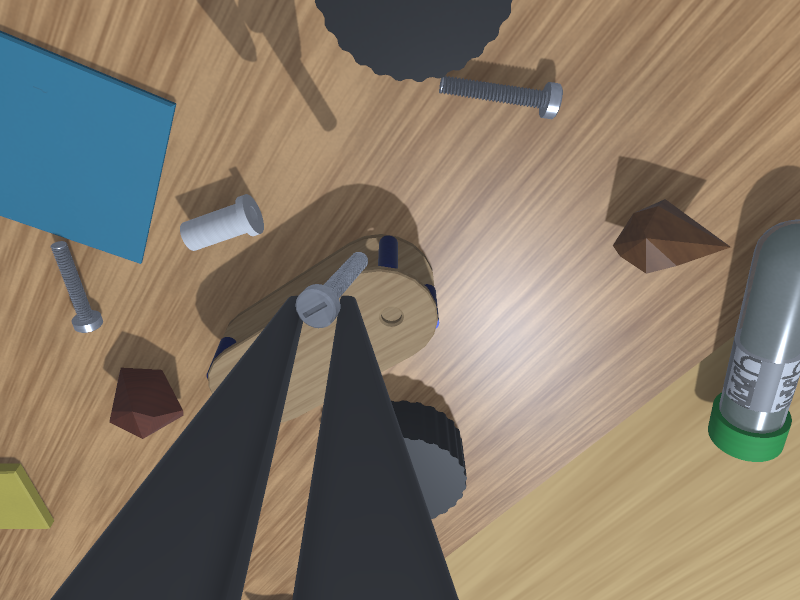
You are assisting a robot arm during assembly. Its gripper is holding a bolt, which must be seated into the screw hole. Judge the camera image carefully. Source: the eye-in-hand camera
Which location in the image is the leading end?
(359, 259)

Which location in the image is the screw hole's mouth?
(391, 316)

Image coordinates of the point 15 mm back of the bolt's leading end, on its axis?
(336, 285)

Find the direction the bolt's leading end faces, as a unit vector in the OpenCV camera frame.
[0.25, -0.40, 0.88]

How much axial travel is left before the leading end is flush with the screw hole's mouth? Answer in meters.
0.0082 m

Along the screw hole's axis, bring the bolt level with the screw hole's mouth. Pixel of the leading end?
(361, 241)

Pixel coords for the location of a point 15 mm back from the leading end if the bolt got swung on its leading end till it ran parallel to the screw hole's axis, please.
(355, 298)

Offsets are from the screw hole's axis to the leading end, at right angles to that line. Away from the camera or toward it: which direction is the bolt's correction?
Away from the camera.

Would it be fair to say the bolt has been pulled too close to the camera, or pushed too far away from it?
pulled

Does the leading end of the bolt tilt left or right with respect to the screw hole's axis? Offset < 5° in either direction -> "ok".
Right

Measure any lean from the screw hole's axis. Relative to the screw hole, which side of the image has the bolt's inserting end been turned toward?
Right

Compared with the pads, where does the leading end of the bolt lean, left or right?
Right

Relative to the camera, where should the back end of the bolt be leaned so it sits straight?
Away from the camera

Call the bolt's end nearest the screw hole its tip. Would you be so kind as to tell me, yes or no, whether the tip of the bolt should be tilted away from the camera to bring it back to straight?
No
